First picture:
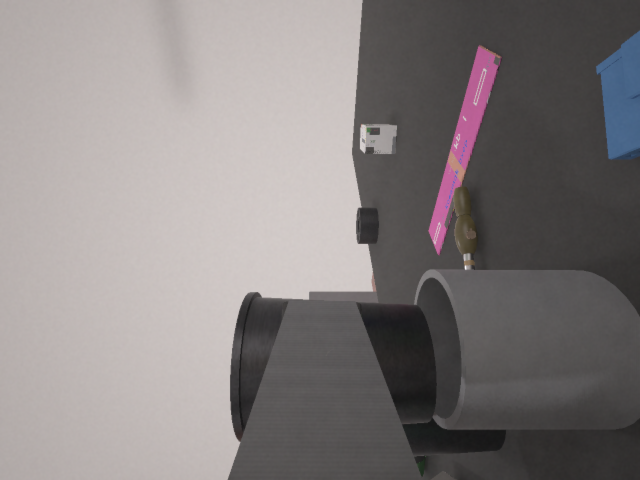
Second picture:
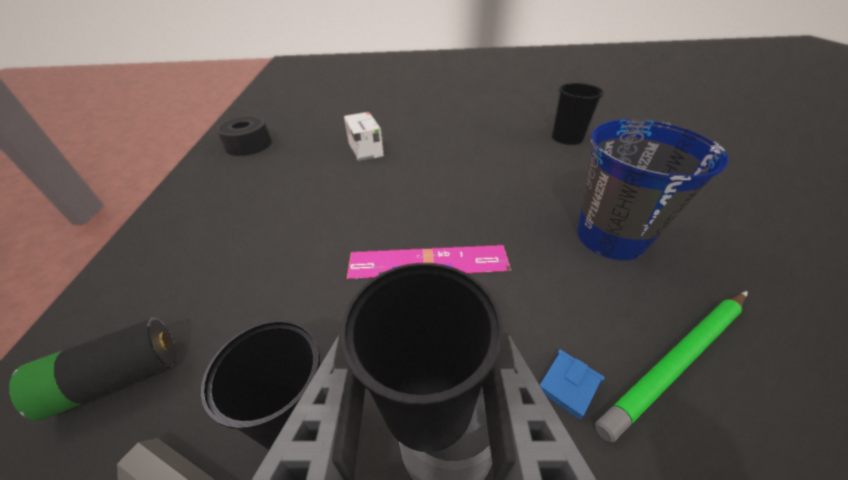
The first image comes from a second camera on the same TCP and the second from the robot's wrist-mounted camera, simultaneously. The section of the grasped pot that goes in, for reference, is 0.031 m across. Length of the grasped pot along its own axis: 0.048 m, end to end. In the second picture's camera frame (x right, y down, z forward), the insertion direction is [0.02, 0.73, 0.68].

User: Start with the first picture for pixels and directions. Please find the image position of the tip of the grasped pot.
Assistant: (418, 360)

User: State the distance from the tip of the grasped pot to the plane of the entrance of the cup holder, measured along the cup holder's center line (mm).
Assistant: 3 mm

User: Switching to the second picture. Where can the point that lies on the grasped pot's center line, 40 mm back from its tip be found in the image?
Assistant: (422, 338)

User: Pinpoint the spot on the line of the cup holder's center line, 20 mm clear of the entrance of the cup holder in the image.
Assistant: (452, 375)

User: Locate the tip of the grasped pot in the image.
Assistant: (427, 400)

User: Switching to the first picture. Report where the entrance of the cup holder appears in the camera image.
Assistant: (433, 344)

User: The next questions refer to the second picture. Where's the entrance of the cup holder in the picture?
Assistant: (450, 401)

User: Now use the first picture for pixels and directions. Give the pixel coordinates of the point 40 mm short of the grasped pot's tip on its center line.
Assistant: (277, 361)

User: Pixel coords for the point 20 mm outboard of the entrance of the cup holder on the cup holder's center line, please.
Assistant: (359, 343)

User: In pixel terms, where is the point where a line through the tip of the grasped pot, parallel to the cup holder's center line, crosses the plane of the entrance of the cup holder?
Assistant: (427, 360)

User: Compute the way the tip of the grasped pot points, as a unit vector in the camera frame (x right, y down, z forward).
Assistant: [1.00, -0.01, -0.01]

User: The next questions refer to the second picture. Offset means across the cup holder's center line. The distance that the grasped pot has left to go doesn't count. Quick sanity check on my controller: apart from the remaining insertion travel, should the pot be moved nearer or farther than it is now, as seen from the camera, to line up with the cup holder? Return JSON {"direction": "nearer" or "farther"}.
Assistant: {"direction": "farther"}

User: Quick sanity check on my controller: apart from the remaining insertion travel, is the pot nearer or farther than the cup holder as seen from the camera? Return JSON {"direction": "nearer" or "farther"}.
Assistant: {"direction": "nearer"}

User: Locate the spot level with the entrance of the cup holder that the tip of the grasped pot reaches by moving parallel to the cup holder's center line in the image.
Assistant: (428, 403)

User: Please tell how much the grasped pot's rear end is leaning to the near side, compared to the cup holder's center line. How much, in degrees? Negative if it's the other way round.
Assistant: 0.1

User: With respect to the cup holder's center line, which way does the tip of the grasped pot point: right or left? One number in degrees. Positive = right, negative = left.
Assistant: 1.4
